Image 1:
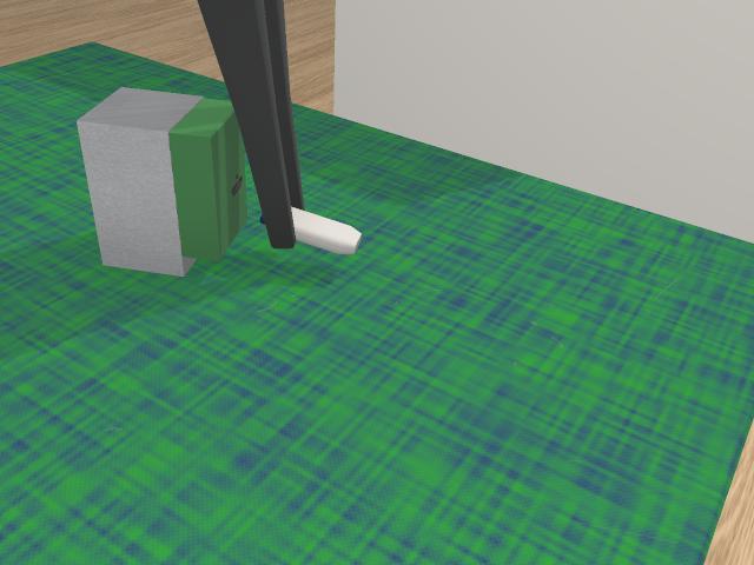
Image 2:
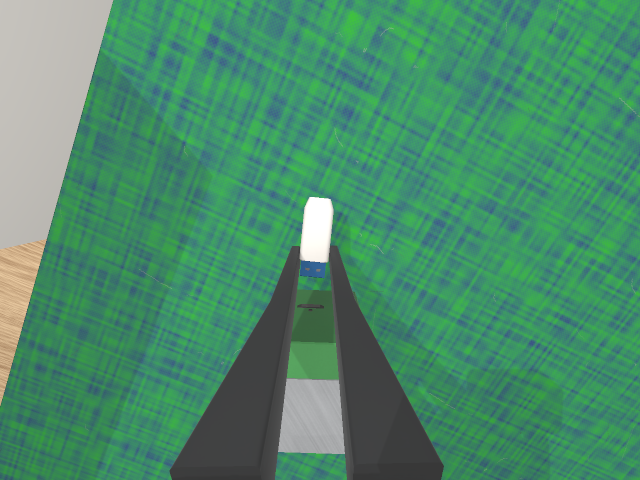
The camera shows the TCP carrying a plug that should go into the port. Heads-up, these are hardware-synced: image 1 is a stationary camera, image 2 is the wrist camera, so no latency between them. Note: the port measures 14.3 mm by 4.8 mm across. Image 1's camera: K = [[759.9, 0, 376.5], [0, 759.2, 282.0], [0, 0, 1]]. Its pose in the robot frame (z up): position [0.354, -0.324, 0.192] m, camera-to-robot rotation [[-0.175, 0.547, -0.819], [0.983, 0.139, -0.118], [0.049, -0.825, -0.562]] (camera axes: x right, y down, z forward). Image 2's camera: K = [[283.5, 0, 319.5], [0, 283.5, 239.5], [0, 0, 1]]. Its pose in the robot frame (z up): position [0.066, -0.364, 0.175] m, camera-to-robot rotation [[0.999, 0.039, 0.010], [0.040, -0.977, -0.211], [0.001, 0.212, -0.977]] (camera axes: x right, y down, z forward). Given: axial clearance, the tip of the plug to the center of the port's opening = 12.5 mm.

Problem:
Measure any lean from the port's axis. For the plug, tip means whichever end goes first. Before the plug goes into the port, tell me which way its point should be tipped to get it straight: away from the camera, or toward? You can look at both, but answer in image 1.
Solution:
Away
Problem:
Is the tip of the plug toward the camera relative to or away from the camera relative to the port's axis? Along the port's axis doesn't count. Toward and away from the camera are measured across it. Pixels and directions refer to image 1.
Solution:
away
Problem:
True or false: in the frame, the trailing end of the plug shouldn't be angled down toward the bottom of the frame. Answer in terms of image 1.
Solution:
True
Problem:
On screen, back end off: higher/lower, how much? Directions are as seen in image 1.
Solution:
Lower, 10°
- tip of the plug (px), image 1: (265, 213)
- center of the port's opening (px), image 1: (237, 186)
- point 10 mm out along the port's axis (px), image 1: (258, 189)
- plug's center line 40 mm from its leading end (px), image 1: (348, 241)
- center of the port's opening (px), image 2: (310, 306)
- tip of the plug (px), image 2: (312, 276)
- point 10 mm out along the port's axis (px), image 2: (311, 288)
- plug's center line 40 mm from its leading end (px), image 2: (319, 206)
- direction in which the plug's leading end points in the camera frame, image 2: [-0.10, 0.99, 0.04]
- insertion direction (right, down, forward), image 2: [-0.04, 0.98, 0.21]
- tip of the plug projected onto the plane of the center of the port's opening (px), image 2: (311, 297)
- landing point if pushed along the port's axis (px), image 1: (238, 210)
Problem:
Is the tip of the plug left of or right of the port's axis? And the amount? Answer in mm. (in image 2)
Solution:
0 mm
